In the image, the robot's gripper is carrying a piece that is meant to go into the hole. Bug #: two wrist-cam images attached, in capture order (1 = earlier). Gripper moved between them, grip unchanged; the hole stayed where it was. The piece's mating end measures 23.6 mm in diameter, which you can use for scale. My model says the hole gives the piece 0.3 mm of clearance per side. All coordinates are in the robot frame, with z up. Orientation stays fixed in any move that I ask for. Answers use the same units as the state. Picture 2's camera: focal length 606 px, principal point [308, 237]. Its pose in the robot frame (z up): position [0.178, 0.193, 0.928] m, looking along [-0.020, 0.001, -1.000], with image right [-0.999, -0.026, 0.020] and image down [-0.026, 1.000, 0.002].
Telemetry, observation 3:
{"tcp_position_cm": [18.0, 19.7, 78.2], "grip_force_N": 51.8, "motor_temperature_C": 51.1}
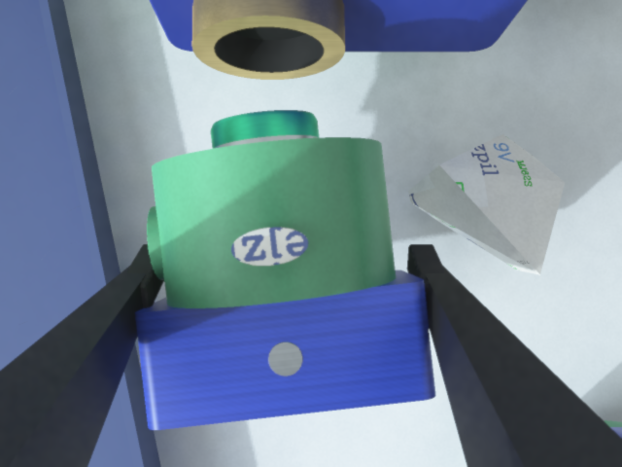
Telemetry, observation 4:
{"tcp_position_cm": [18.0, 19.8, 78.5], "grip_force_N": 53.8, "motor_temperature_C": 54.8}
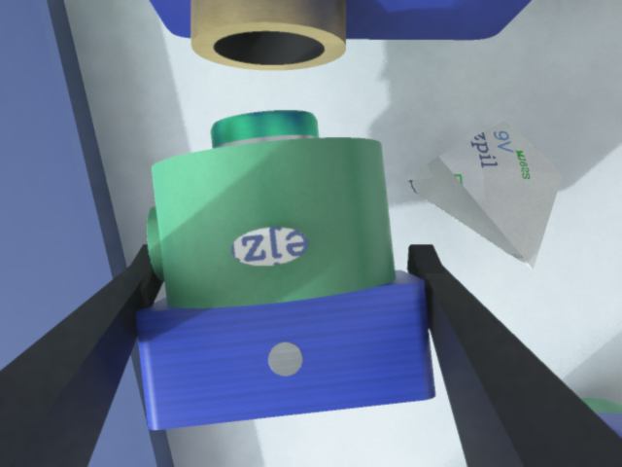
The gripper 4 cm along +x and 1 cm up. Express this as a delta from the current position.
[4.0, 0.0, 1.0]

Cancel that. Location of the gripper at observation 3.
[18.0, 19.7, 78.2]

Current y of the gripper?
19.8

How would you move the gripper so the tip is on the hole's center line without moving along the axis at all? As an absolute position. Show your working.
Now at [18.0, 19.8, 78.5]
Move by [-0.1, 0.0, 0.1]
x: 18.0 - 0.1 = 17.9
y: 19.8 + 0.0 = 19.8
z: 78.5 + 0.1 = 78.6
Answer: [17.9, 19.8, 78.6]
